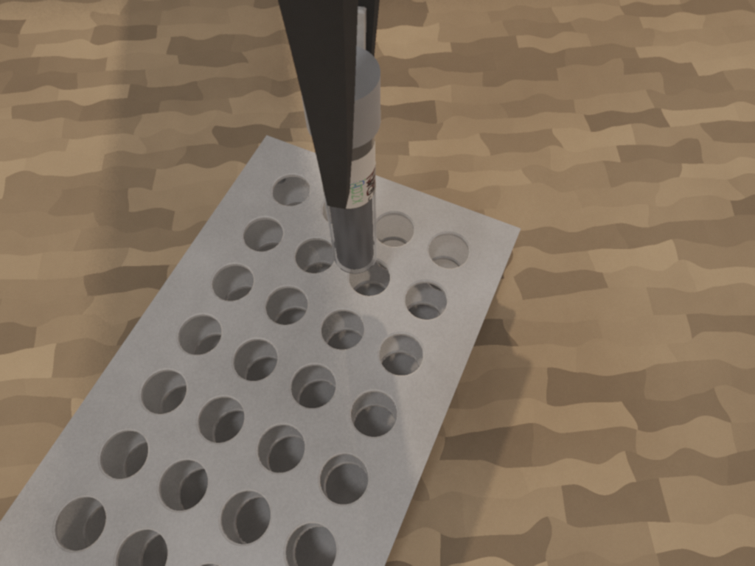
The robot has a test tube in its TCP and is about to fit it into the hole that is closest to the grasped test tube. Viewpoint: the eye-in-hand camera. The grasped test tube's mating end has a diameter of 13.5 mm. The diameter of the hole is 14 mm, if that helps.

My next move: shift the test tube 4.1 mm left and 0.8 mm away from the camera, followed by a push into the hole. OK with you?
No. That move goes the wrong way. Move the test tube 4.1 mm right and 0.8 mm away from the camera. Then guide it straight in.
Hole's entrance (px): x=369, y=276
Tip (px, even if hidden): x=355, y=256
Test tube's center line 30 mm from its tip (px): x=350, y=199
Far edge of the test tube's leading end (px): x=354, y=239
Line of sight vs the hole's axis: 27°
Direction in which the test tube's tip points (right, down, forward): [0.01, 0.45, 0.89]
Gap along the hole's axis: 16.3 mm
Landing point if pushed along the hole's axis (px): x=357, y=279
